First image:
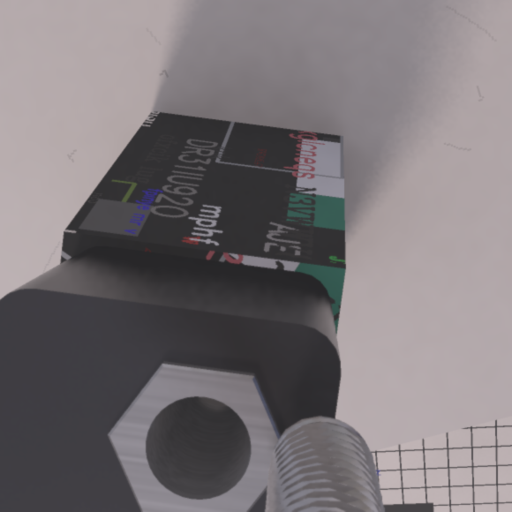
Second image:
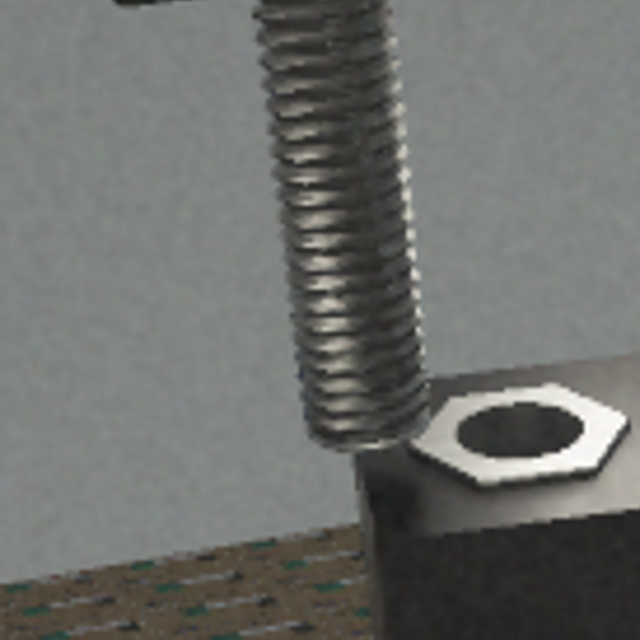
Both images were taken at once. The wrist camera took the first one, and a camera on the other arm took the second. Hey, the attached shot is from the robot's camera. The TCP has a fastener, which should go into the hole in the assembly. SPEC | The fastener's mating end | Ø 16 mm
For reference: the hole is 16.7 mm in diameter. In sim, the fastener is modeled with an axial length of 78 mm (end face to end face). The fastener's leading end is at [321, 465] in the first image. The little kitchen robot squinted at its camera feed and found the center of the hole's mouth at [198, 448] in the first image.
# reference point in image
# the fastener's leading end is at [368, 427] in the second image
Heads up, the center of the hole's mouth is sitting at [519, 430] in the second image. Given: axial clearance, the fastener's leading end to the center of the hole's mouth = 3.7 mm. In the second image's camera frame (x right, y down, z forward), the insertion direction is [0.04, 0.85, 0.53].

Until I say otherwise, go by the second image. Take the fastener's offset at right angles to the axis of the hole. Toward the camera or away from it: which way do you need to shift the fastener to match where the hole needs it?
Away
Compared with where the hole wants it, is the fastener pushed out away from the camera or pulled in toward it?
Pulled in
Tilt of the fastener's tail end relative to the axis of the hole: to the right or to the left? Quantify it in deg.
0 degrees
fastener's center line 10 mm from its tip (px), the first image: [323, 494]
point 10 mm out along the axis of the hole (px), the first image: [189, 475]
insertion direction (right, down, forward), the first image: [0.03, -0.08, 1.00]
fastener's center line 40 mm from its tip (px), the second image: [333, 108]
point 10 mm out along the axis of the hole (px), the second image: [515, 358]
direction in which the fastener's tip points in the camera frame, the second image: [0.04, 0.85, 0.53]
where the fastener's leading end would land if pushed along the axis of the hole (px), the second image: [370, 454]
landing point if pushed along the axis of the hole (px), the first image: [321, 455]
